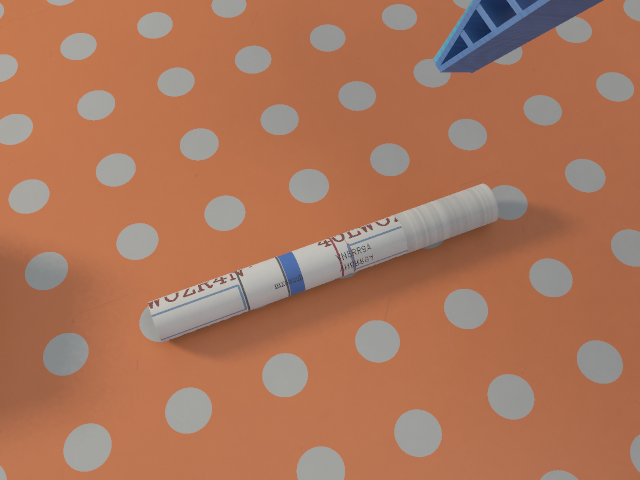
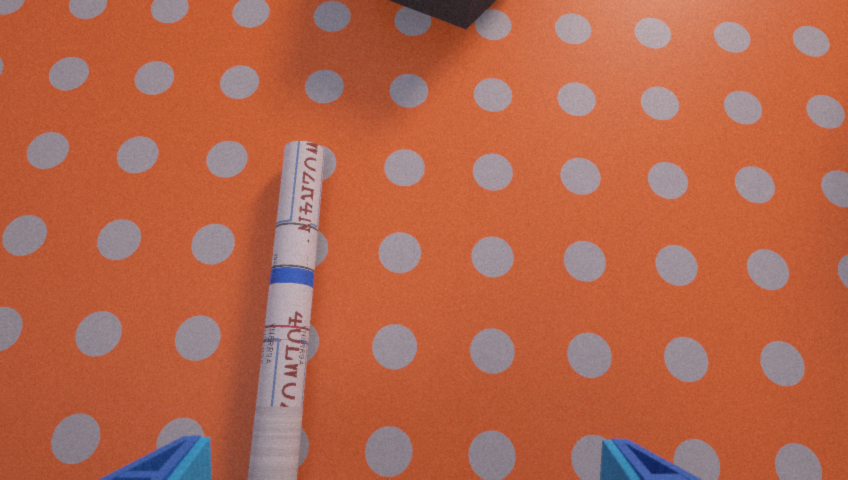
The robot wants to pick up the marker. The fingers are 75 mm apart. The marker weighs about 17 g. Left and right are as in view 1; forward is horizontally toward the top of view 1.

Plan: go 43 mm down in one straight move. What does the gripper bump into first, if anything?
Nothing
